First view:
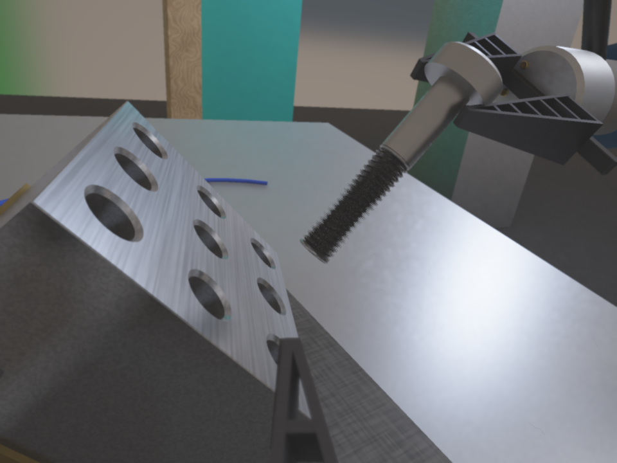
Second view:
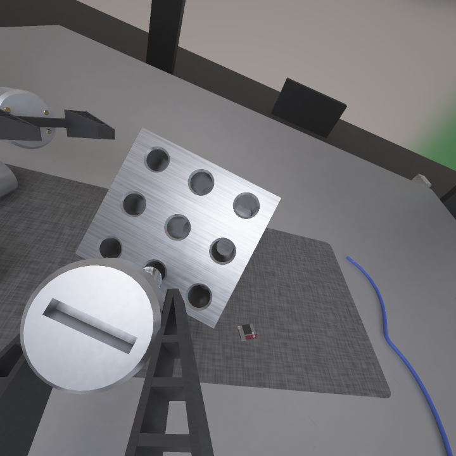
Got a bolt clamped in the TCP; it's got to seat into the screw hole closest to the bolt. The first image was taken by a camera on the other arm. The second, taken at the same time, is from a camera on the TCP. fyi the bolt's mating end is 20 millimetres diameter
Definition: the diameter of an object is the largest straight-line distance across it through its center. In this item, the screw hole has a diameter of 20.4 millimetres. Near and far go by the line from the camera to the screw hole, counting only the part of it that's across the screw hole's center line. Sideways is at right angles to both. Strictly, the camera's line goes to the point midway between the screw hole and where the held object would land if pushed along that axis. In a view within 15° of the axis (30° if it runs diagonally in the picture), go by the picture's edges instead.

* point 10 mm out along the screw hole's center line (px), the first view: [286, 285]
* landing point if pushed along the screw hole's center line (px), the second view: [160, 273]
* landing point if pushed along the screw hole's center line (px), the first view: [267, 286]
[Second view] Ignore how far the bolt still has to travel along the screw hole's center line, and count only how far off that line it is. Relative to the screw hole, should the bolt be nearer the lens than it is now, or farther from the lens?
Farther
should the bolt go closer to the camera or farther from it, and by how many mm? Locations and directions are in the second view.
farther from the camera, 6 mm
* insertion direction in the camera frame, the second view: [0.03, 0.03, 1.00]
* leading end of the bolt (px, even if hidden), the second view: [149, 279]
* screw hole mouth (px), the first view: [271, 296]
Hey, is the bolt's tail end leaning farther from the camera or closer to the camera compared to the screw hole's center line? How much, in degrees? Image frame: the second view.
12 degrees closer
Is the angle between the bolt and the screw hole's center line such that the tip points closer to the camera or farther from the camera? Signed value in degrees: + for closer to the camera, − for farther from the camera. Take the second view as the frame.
-12
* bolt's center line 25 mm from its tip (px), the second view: [144, 283]
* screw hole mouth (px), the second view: [153, 272]
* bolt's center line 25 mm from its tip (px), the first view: [344, 216]
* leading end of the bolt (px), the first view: [312, 252]
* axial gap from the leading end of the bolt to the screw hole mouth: 0.031 m
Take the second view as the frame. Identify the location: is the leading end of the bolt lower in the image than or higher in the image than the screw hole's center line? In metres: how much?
0.003 m lower
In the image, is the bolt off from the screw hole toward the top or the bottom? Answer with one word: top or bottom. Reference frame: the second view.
bottom
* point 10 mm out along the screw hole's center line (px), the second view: [149, 274]
